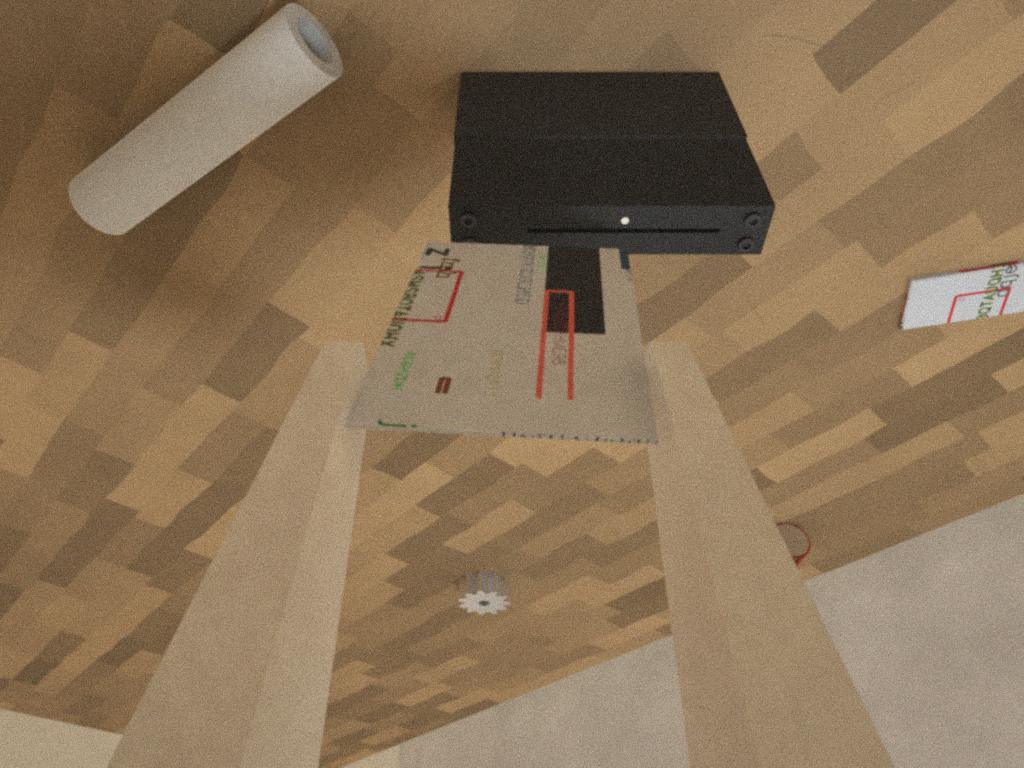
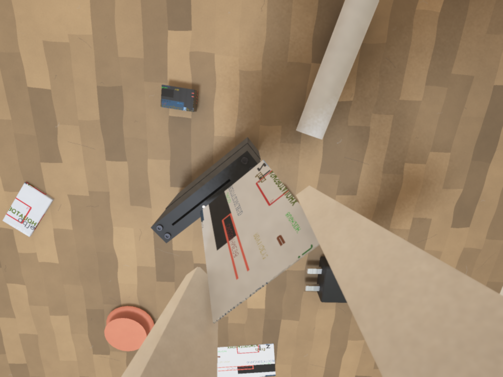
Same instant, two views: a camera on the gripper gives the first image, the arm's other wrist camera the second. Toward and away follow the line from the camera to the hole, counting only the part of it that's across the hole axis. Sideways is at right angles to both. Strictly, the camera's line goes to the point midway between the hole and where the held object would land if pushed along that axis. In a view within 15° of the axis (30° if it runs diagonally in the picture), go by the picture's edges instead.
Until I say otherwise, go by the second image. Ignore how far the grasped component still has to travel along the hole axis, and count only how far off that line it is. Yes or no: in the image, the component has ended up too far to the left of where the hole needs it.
No

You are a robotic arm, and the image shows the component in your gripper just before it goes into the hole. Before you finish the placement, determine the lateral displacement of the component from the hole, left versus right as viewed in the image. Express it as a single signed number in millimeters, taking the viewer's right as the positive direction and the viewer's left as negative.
+15.6 mm

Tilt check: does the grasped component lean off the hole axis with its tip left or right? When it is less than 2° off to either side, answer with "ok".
Left

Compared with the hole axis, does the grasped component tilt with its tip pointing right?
No

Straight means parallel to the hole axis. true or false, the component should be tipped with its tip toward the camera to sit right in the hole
false

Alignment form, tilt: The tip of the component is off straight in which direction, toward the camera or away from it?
The tip is off straight by 4° toward the camera.

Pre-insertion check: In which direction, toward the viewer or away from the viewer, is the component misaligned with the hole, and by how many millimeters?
Toward the viewer, 22.8 mm

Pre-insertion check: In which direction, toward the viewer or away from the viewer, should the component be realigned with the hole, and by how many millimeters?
Away from the viewer, 22.8 mm
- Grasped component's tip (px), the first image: (527, 246)
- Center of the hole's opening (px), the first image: (623, 230)
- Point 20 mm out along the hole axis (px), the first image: (631, 275)
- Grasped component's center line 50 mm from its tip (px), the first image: (513, 334)
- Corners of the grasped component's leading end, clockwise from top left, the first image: (433, 241), (622, 248), (621, 251), (433, 244)
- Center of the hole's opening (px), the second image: (200, 202)
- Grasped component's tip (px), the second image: (231, 186)
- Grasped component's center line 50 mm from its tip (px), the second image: (247, 228)
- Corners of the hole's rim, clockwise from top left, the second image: (172, 223), (228, 179), (230, 181), (173, 225)
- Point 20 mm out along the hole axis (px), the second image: (195, 213)
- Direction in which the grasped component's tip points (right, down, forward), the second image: [-0.22, -0.43, 0.87]
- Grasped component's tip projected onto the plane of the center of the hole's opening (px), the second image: (232, 182)
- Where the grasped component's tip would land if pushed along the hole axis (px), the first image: (526, 224)

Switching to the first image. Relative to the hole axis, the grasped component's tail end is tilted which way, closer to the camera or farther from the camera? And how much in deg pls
Closer, 15°

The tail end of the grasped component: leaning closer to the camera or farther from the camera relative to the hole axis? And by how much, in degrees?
Closer, 15°
